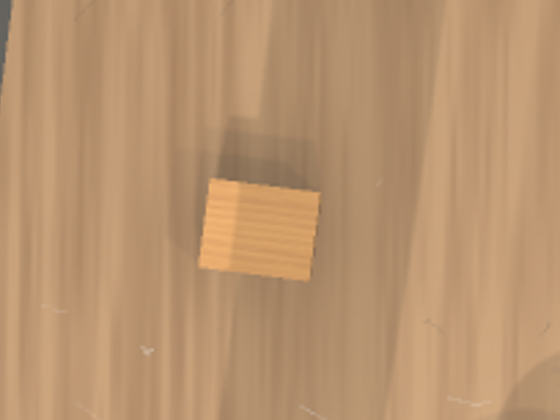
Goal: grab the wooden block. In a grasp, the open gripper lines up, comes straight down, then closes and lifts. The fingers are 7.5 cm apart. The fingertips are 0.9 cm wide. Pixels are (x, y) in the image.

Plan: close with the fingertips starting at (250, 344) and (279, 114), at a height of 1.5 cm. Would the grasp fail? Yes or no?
No
